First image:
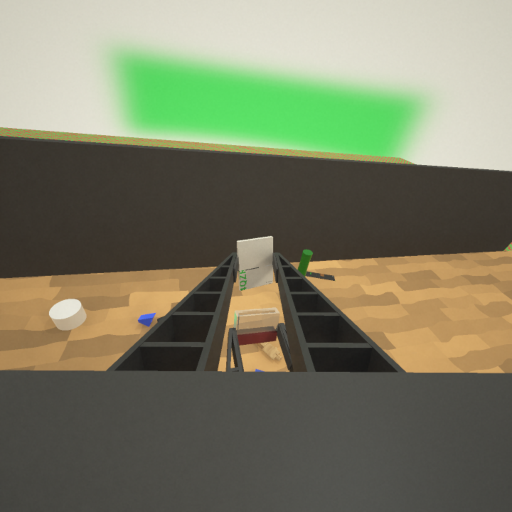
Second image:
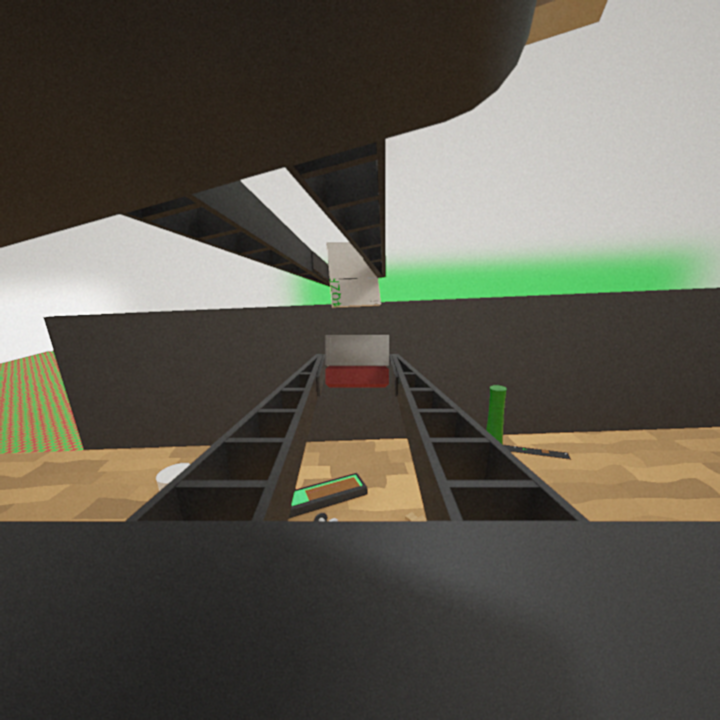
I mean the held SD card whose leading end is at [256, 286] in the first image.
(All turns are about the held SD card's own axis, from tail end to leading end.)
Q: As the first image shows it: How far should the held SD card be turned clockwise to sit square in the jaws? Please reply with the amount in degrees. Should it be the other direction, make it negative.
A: 28
